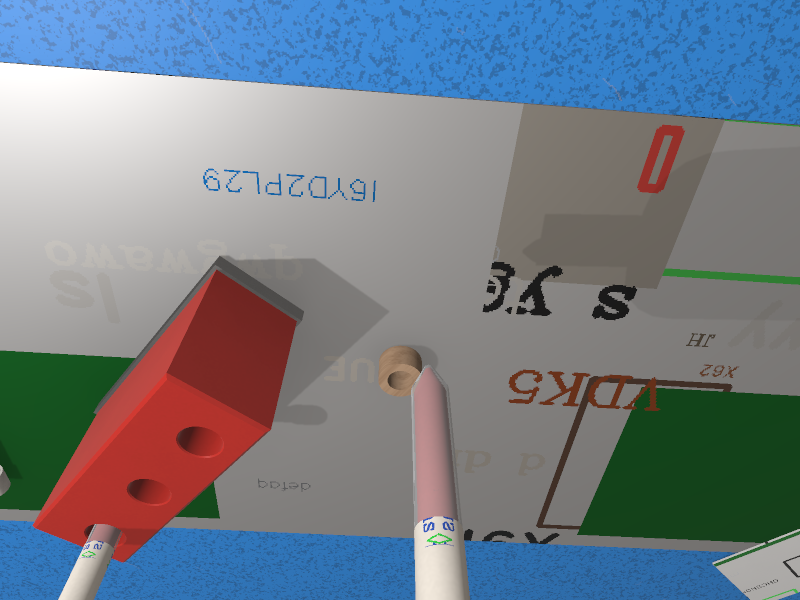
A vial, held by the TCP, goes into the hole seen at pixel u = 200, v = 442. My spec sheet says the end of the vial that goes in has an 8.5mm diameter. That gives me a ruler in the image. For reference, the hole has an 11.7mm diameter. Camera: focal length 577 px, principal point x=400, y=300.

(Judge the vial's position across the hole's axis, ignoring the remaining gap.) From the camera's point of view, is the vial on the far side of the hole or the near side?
The near side
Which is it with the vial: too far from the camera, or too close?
Too close to the camera, 38 mm.
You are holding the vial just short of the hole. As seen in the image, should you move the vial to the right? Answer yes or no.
No
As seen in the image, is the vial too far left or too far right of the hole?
Too far right
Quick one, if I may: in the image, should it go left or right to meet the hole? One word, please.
left
